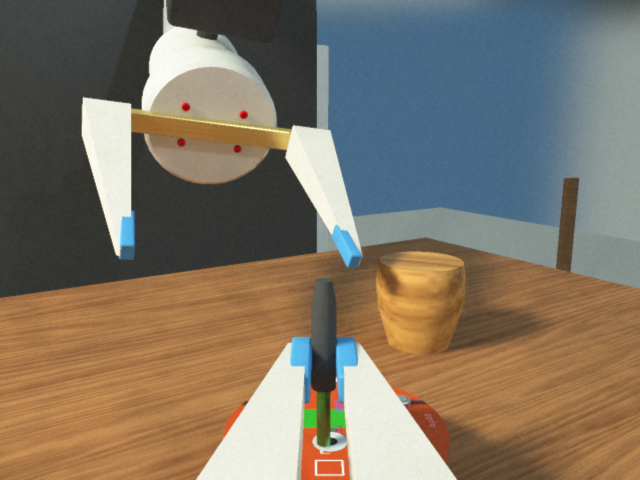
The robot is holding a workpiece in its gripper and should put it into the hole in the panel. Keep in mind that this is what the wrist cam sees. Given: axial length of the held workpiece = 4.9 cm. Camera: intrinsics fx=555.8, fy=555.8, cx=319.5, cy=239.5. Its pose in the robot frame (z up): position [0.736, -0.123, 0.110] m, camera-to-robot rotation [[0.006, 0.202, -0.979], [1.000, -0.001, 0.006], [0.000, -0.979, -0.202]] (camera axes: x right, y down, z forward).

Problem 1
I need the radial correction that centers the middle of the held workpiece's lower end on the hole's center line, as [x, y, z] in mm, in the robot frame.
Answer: [-1.9, 1.9, 0.0]

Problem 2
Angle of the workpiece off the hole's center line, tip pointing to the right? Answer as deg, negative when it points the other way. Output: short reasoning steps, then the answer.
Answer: Tip at [323, 444]
30 mm back along its center line: [323, 346]
If it were straight, that would be at [323, 346]
The difference has a component of 0.0 px to the right
At about 3.61 px/mm, that's 0.0 / 3.61 = 0.0 mm
Its upper end leans asin(0.0 / 30) = 0° that way
=> 0

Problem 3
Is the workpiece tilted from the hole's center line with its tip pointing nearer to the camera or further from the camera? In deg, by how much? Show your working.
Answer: If it were straight, the workpiece would be seen about 58° from end-on
It's seen about 58° from end-on
Its upper end leans 58 - 58 = 0°
=> 0 degrees

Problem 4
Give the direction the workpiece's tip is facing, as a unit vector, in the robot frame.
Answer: [0.00, 0.00, -1.00]

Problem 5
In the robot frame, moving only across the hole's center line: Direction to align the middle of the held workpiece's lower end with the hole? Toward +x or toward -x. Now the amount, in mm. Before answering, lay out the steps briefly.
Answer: Move to the right ≈ 1.8 mm, along [0.02, 1.00, 0.00]
Move further from the camera ≈ 1.9 mm, along [-1.00, 0.02, 0.00]
x: 1.8 × 0.02 + 1.9 × -1.0 = -1.9 mm
=> 1.9 mm -x

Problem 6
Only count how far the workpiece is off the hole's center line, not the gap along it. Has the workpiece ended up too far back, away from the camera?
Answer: No

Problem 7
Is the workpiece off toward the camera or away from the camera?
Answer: toward the camera

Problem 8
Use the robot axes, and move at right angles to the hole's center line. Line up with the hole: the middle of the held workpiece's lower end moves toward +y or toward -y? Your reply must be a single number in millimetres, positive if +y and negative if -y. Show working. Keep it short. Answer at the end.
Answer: Move to the right ≈ 1.8 mm, along [0.02, 1.00, 0.00]
Move further from the camera ≈ 1.9 mm, along [-1.00, 0.02, 0.00]
y: 1.8 × 1.0 + 1.9 × 0.02 = 1.8 mm
=> 1.8
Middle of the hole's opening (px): [329, 441]
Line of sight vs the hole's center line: 58 degrees
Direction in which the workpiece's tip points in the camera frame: [0.00, 0.98, 0.20]

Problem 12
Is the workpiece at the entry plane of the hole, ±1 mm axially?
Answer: Yes
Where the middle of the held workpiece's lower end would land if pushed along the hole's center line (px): [323, 445]
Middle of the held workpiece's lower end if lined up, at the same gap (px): [330, 441]
